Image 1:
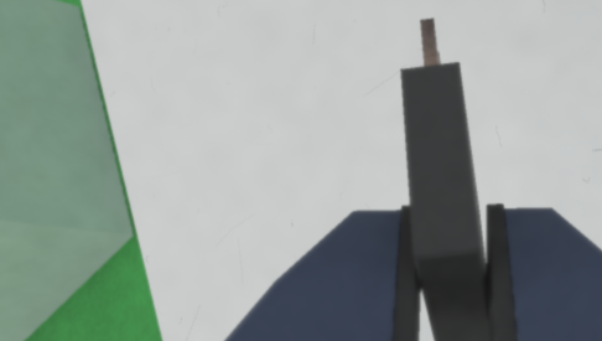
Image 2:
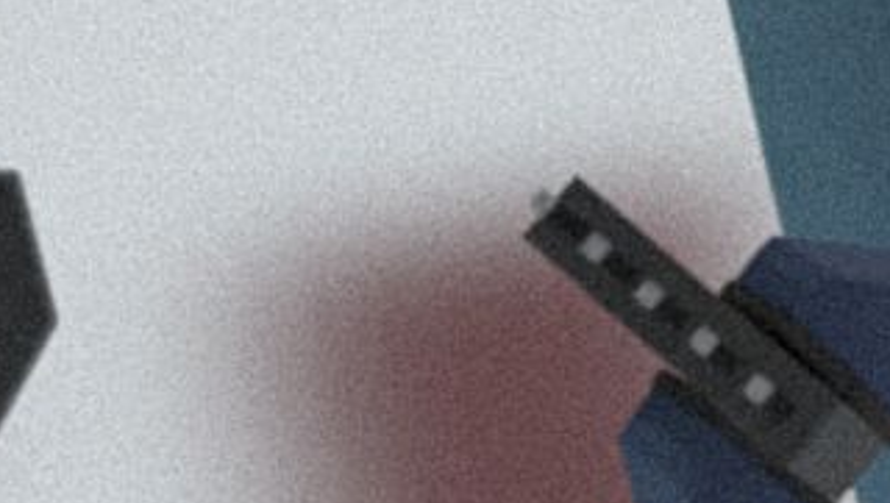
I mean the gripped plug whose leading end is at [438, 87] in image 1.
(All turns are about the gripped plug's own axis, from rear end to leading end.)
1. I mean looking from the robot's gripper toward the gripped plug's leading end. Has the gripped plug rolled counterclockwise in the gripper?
Yes
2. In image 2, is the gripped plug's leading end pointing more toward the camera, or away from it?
Toward
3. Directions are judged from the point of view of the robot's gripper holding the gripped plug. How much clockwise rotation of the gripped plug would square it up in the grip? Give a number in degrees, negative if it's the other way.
5
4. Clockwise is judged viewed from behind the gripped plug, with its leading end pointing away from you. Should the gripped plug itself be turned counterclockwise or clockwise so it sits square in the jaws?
Clockwise
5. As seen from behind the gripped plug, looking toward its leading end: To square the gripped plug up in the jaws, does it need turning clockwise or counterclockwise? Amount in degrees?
5° clockwise
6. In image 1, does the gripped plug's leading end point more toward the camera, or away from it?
Away
